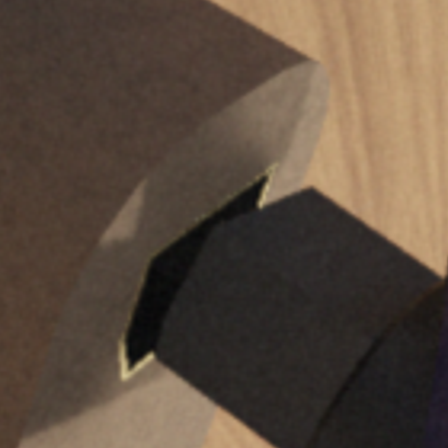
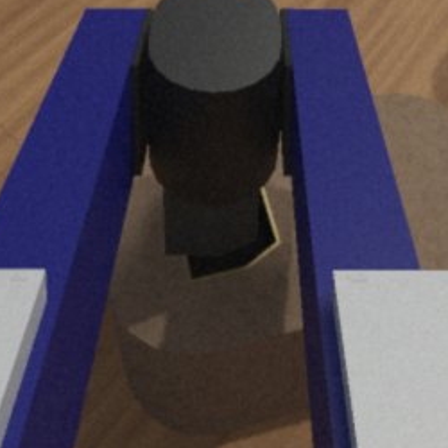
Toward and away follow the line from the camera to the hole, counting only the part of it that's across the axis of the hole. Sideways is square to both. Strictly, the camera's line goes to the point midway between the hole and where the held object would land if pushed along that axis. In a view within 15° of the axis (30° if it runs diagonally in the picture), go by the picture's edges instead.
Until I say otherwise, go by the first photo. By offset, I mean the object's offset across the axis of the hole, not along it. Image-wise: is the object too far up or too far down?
Too far up
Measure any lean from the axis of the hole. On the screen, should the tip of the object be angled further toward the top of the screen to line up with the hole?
No
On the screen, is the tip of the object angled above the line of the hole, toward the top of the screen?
Yes
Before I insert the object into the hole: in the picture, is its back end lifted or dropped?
Dropped
